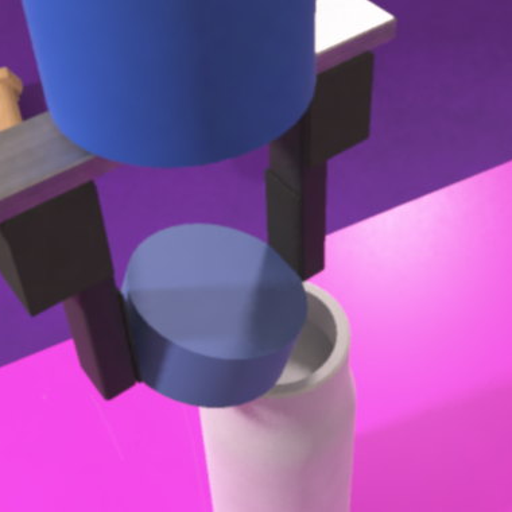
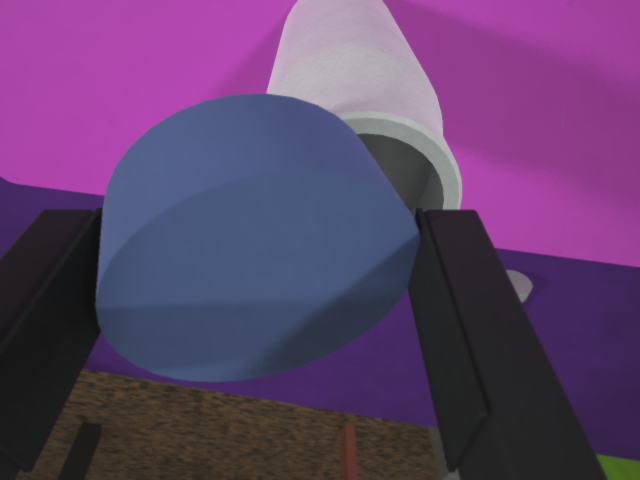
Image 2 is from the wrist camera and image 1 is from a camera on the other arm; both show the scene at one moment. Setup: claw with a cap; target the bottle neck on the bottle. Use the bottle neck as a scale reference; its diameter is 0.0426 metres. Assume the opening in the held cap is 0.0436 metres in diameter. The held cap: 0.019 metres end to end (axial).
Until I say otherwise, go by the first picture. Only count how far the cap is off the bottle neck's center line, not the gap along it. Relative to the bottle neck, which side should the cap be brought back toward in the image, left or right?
Right
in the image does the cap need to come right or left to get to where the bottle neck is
right
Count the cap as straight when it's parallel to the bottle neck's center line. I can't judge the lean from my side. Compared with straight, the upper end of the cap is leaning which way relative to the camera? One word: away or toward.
away
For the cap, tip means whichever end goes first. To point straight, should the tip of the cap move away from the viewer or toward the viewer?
away
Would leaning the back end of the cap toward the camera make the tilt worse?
No
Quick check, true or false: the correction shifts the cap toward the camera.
False
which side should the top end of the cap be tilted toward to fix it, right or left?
left
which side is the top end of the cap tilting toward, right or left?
right
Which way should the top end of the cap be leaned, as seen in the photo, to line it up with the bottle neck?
Left
